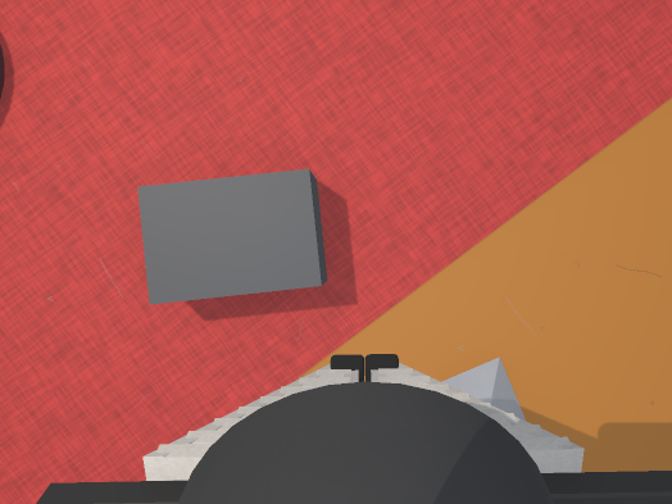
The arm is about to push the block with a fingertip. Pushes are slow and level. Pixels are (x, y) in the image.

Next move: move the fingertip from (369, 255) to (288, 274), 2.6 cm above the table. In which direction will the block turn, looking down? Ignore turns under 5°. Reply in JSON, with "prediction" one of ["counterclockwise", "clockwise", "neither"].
{"prediction": "clockwise"}
